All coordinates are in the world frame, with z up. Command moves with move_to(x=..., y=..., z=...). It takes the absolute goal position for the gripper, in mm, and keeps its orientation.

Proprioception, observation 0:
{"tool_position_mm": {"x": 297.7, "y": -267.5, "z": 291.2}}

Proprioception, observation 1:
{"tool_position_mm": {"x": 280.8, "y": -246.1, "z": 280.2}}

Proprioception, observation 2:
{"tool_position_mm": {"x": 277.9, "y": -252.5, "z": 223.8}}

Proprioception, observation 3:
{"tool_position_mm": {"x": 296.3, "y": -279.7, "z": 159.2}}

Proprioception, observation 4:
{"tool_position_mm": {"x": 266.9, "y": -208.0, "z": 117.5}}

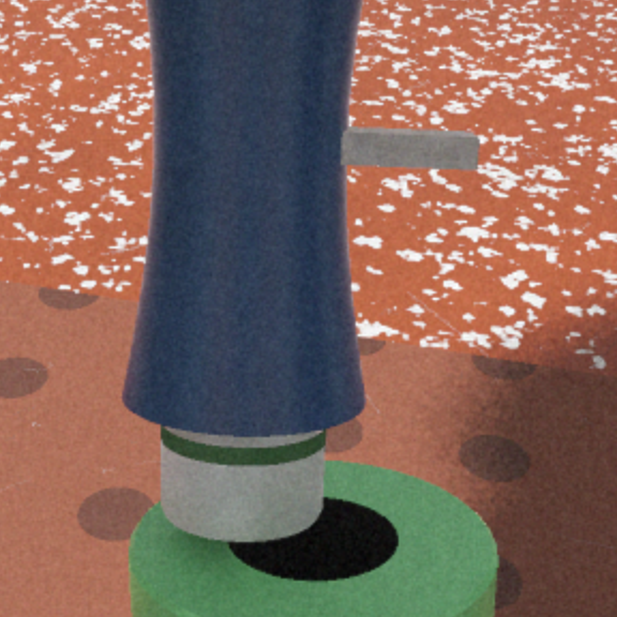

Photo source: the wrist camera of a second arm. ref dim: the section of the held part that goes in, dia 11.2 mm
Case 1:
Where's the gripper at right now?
{"x": 266.9, "y": -208.0, "z": 117.5}
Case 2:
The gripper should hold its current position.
move_to(x=266.9, y=-208.0, z=117.5)
